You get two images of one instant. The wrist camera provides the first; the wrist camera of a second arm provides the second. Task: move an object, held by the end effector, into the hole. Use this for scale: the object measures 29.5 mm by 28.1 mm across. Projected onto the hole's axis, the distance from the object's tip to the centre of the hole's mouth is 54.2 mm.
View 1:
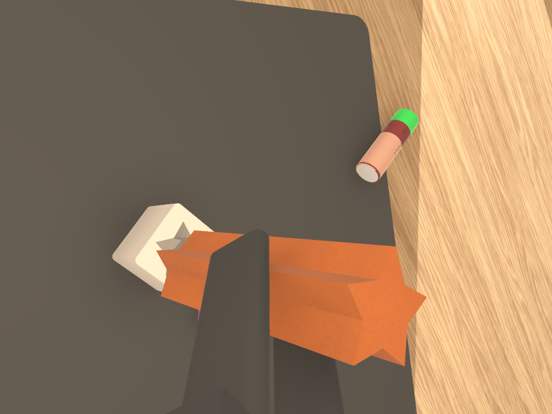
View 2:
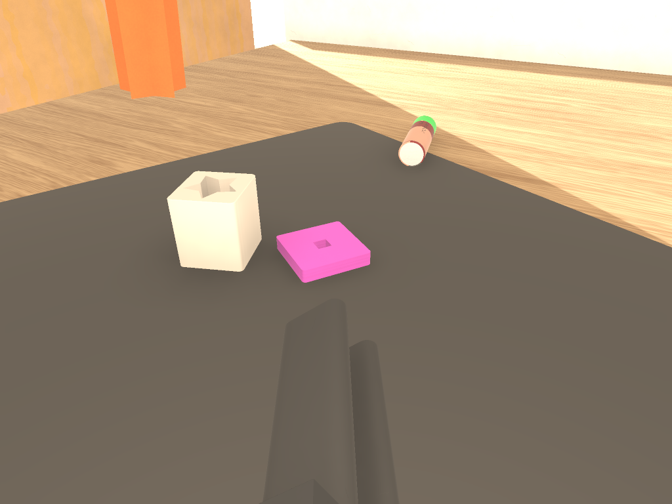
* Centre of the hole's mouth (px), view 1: (182, 251)
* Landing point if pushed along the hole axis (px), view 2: (174, 196)

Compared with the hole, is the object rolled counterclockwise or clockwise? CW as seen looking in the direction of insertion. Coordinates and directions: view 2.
Clockwise
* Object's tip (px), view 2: (153, 90)
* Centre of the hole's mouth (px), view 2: (212, 186)
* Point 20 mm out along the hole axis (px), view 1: (199, 252)
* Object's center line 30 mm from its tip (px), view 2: (143, 20)
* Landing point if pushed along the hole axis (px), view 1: (143, 260)
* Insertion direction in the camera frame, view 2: [0.01, 0.85, 0.52]
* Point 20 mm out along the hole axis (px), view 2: (207, 150)
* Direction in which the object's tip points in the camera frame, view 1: [-0.61, 0.00, 0.80]

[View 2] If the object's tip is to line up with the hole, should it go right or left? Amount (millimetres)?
Right, 20.5 mm

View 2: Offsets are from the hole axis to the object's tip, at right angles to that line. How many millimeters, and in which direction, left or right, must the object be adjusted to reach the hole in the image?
20.5 mm, right
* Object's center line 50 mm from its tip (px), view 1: (257, 283)
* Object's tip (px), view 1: (187, 267)

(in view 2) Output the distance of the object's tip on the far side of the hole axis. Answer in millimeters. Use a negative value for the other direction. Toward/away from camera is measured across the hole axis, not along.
-7.5

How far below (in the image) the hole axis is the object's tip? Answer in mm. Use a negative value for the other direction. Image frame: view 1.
+7.2

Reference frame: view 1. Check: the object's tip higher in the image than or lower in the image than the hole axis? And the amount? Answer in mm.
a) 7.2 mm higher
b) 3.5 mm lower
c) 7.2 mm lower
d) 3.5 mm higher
c
